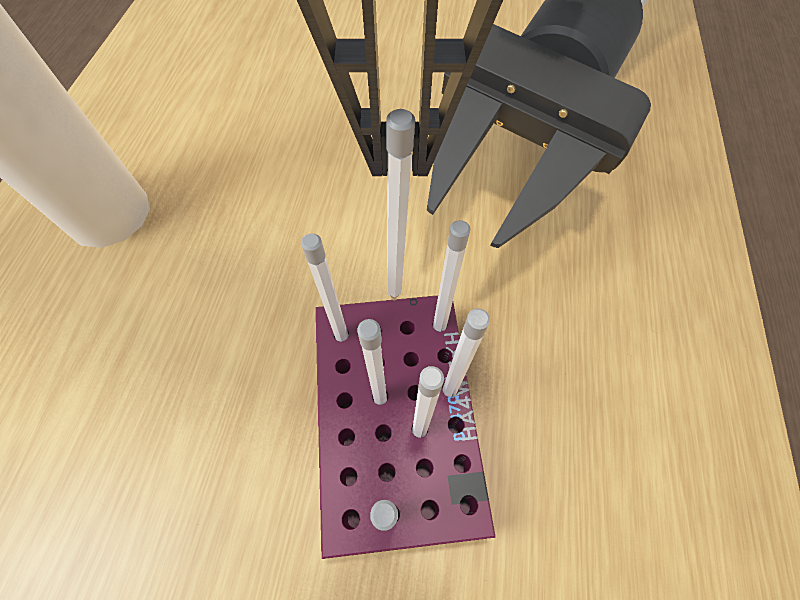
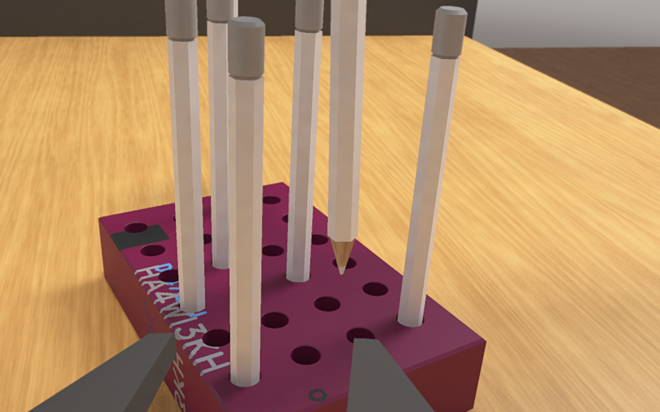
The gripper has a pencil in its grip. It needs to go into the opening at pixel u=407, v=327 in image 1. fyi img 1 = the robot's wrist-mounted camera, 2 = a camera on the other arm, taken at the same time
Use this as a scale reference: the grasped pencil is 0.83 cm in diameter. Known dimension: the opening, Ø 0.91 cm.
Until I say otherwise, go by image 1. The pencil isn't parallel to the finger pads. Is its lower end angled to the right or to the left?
left

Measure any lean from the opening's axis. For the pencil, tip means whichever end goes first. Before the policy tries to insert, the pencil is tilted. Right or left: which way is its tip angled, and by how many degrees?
Left, 2 degrees

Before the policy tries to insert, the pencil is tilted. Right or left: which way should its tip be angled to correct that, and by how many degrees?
Right, 2 degrees

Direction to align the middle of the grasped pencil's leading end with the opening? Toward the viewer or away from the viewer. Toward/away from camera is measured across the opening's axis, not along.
toward

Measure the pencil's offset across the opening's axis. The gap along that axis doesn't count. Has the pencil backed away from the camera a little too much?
Yes

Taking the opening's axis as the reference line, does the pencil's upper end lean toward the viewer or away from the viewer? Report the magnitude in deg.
toward, 2 deg

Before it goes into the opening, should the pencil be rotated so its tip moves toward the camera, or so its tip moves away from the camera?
It should be rotated so its tip moves toward the camera.
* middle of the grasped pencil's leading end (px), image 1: (393, 299)
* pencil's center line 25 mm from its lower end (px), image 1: (394, 279)
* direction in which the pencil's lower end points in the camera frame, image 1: [-0.03, 0.40, 0.91]
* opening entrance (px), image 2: (305, 354)
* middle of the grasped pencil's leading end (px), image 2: (341, 273)
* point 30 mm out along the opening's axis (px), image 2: (310, 270)
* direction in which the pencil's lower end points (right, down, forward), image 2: [-0.02, 0.91, 0.42]
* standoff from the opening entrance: 30 mm
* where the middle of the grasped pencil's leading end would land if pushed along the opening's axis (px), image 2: (335, 357)
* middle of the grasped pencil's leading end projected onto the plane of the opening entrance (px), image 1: (394, 320)

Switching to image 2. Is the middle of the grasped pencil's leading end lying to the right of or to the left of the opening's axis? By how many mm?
right, 9 mm
